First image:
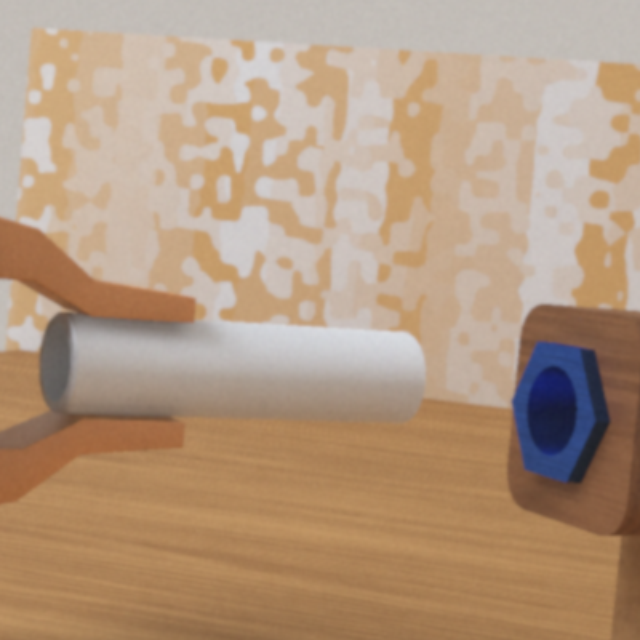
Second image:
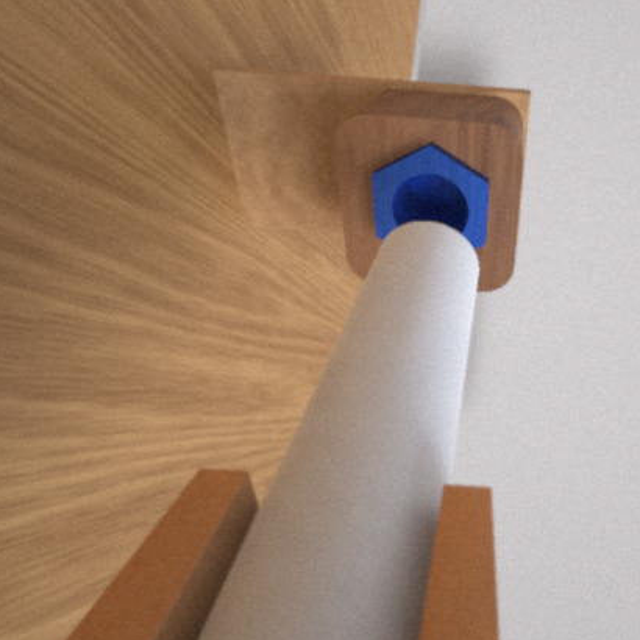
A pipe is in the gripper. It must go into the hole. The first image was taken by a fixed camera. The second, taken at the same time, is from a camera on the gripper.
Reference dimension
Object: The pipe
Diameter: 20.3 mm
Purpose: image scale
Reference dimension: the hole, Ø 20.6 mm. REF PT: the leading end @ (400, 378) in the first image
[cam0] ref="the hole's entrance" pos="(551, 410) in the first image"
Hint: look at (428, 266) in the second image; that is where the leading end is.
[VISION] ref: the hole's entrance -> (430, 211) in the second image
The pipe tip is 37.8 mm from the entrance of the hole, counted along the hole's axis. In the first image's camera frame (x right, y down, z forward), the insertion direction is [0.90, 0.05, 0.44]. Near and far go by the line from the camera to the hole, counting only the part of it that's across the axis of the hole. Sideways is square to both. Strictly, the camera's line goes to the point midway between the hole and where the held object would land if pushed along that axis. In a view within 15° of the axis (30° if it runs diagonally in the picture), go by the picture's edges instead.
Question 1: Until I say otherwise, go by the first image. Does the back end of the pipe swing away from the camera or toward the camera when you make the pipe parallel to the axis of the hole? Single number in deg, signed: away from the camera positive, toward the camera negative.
+4

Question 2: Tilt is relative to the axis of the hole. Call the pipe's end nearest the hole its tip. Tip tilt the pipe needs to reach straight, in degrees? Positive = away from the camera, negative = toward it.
-4°

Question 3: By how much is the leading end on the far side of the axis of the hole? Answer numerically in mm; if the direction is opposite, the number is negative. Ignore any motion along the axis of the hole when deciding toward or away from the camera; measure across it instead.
+3.3

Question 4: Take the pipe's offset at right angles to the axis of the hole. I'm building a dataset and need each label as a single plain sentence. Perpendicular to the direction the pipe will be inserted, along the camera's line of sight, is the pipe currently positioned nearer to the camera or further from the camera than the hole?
It is positioned further from the camera.

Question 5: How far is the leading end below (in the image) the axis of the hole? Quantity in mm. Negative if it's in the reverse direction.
-5.8

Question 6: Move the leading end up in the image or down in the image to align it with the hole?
down

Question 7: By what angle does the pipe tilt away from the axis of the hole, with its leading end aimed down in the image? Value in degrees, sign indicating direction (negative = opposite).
0
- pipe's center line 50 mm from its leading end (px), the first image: (196, 368)
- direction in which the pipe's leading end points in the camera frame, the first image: [0.87, 0.05, 0.49]
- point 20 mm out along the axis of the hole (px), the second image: (417, 243)
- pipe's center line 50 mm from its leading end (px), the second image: (365, 485)
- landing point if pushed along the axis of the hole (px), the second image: (450, 199)
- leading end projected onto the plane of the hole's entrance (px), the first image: (544, 385)

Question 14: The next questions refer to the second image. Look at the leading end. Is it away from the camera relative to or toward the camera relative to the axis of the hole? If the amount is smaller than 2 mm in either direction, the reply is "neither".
toward

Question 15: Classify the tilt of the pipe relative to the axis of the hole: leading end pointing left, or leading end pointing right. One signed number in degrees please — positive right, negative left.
-1

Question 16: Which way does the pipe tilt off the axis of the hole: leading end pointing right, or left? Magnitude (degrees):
left, 1°
